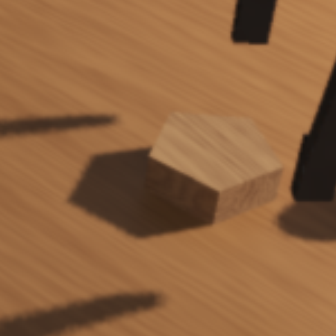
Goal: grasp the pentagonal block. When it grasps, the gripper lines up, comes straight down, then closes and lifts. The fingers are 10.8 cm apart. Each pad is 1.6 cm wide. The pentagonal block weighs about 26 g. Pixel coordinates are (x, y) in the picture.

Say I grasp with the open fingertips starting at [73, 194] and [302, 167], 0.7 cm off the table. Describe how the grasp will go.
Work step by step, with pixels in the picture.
Way in: clear.
The fingers overlap it by 1.2 cm from their tips.
Width at the pads: 5.5 cm
Once gripped, the pads press on it about 20° from head-on.
Weight: about 26 g
Center of mass: [211, 164], 0.7 cm horizontally from the middle of where it's gripped
The pads can hold that.
Answer: It's held firmly, and lifts cleanly.
